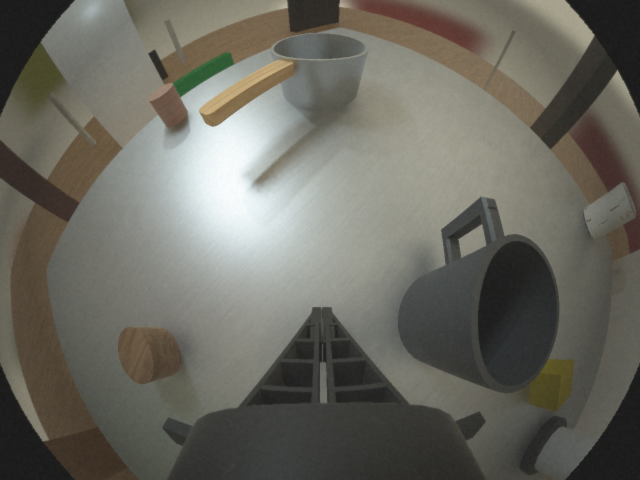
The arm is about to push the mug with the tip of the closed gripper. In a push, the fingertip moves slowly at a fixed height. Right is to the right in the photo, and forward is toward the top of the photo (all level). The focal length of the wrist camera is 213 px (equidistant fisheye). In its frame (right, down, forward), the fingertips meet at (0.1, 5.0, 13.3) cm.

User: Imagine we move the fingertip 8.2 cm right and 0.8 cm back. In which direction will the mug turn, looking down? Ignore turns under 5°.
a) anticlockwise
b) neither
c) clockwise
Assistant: a
